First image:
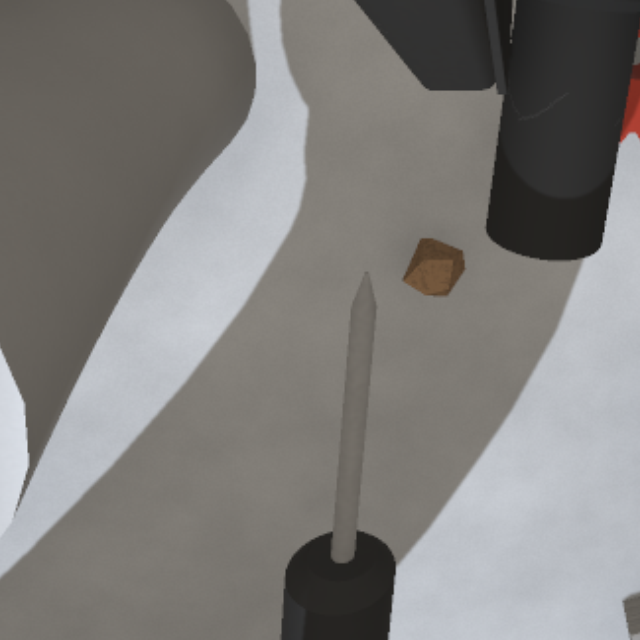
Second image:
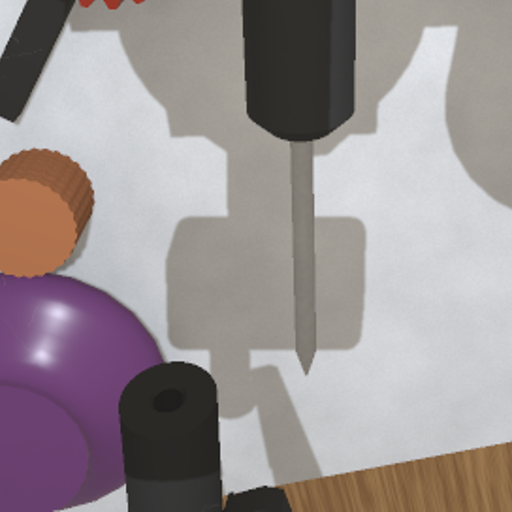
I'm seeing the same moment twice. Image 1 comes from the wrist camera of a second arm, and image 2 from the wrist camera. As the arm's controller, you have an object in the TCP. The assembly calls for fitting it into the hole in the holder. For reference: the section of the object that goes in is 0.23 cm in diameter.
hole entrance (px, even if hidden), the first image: (544, 233)
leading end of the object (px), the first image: (366, 272)
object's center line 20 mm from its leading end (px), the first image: (351, 457)
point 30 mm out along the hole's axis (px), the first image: (504, 493)
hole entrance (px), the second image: (168, 397)
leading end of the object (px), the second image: (306, 374)
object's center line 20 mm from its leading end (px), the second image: (303, 222)
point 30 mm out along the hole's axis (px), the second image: (152, 169)
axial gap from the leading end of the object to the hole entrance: 5 mm
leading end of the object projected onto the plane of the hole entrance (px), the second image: (306, 406)
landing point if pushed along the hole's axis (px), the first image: (371, 227)
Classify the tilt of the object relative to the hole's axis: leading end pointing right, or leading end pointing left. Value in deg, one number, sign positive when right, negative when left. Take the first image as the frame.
-0.6
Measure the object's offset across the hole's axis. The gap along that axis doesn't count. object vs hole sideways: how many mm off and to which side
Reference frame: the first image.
16 mm, left
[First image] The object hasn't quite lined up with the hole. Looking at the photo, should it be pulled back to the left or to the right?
It should be pulled back to the right.
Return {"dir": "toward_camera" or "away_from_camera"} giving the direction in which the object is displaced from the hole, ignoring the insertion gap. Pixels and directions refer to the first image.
{"dir": "toward_camera"}
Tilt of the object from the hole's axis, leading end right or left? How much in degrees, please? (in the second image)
0.7° right
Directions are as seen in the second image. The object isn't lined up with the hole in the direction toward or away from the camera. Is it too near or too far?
Too near
